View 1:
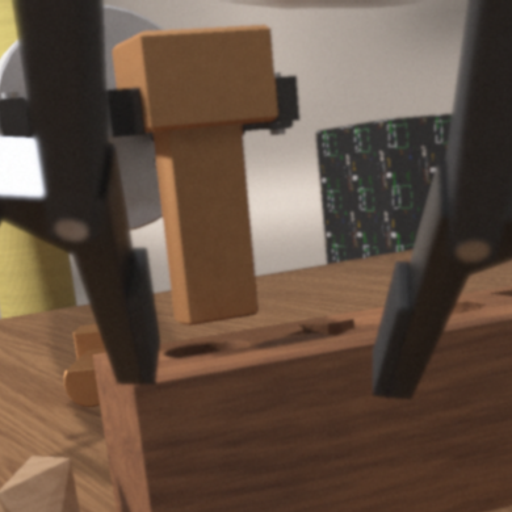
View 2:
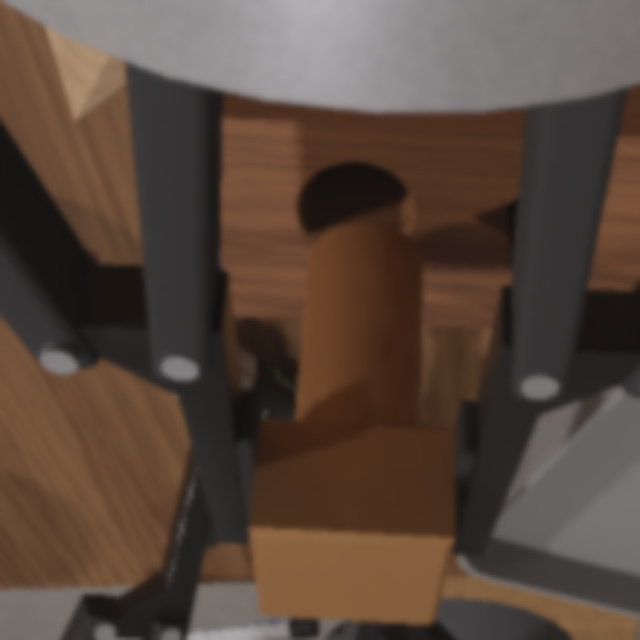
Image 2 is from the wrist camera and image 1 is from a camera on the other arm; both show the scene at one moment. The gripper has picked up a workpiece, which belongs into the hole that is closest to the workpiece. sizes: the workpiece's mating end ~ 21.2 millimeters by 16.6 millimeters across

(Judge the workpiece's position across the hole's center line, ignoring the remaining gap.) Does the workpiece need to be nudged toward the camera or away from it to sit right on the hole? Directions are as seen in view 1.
Away from it
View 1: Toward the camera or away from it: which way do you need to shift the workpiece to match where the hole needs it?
Away
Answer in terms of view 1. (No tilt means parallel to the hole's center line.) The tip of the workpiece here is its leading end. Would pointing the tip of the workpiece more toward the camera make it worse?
No
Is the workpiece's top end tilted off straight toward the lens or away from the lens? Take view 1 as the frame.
Toward the lens, 3 degrees.
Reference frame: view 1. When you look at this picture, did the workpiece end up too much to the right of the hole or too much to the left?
right
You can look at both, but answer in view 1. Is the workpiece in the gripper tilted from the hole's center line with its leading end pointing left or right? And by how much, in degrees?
1° left
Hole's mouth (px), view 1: (206, 348)
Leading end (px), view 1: (216, 316)
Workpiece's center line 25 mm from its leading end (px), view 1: (206, 216)
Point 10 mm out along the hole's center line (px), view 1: (202, 310)
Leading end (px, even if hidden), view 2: (366, 261)
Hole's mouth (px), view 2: (355, 211)
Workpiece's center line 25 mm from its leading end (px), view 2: (360, 370)
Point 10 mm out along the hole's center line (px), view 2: (353, 250)
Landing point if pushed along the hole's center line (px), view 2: (367, 229)
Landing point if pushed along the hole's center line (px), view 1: (220, 349)
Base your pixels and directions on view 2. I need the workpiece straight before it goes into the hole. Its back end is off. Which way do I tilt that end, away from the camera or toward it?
Toward the camera.
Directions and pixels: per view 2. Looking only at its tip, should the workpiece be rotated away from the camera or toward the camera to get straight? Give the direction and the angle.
Away from the camera, 3°
